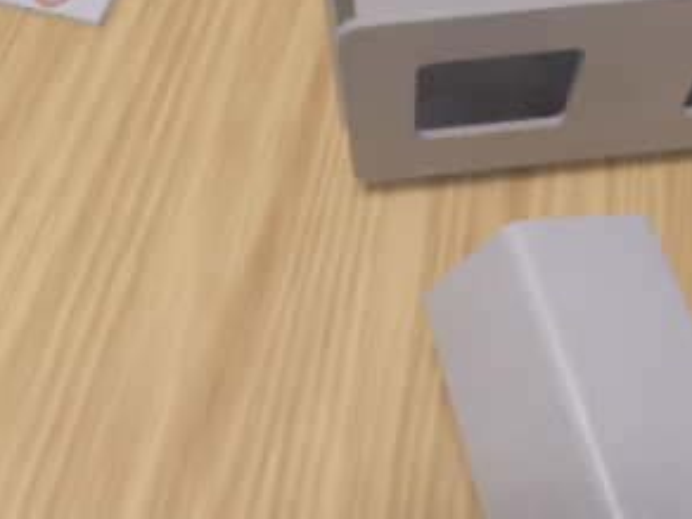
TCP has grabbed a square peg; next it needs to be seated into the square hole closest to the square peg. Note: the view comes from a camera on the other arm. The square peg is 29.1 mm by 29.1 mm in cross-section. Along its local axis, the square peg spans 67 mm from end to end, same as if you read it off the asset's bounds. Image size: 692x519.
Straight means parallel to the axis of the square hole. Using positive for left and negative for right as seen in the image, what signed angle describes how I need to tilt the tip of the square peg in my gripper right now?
-9°

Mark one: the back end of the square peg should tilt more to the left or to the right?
left

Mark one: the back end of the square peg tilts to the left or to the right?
right

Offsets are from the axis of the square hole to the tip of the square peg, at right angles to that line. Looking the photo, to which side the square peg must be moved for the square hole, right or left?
Left

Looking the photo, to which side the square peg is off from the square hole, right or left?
Right
